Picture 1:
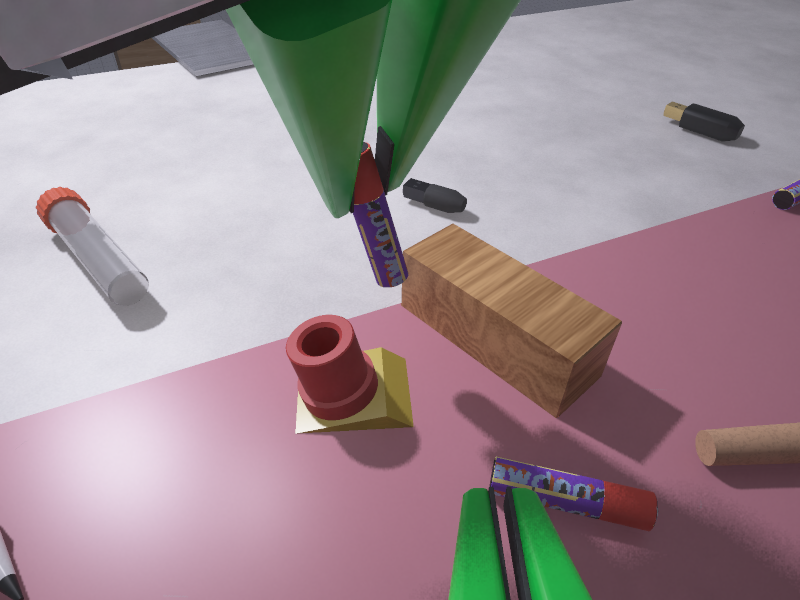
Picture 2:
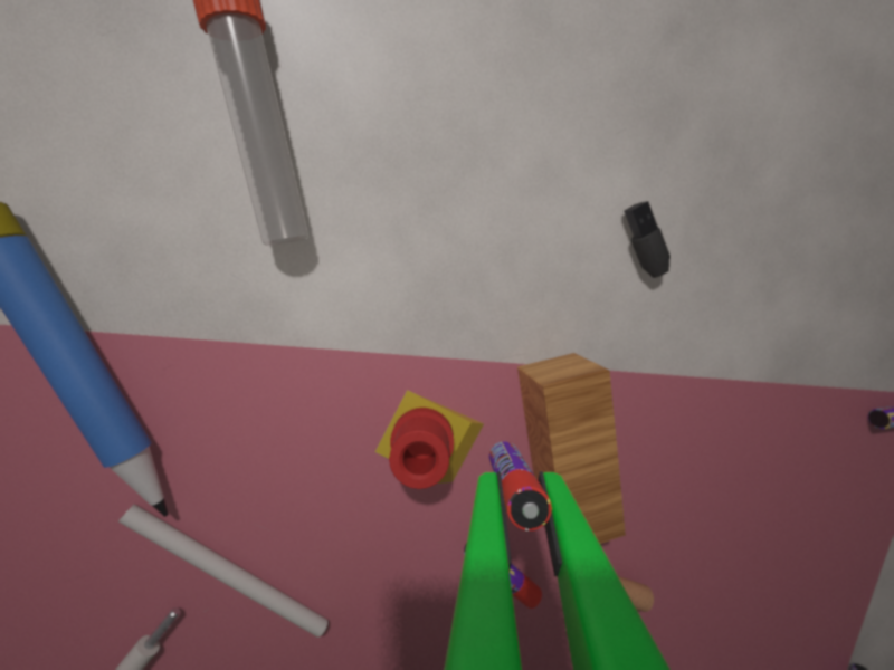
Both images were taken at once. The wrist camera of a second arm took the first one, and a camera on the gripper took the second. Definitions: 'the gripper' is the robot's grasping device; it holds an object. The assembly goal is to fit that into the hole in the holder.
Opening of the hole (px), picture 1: [319, 338]
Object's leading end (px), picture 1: [392, 278]
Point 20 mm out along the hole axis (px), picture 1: [298, 290]
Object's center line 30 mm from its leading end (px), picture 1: [365, 195]
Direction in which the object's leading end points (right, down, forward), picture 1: [0.25, 0.77, 0.59]
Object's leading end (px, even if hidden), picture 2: [504, 456]
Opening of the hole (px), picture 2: [419, 460]
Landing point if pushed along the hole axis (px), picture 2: [502, 452]
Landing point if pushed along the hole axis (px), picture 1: [395, 287]

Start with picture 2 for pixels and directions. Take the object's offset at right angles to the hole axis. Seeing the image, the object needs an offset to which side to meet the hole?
The left

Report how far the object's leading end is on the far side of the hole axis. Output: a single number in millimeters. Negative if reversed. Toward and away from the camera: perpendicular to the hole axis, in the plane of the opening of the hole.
-0.4

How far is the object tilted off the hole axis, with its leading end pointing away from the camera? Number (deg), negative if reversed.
6

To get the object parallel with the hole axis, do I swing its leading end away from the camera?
No
